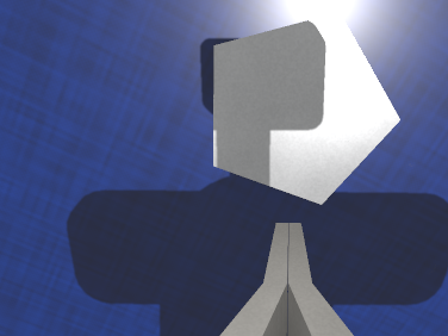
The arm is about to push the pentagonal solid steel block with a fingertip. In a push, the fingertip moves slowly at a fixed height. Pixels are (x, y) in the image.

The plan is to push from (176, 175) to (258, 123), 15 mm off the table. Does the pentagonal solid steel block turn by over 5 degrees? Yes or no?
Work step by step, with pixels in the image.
In the image, it goes mostly right.
The center of mass is at (296, 100).
The push's line passes through the center of mass.
Pushing right, through the center of mass, slides it with almost no turn.
Answer: No
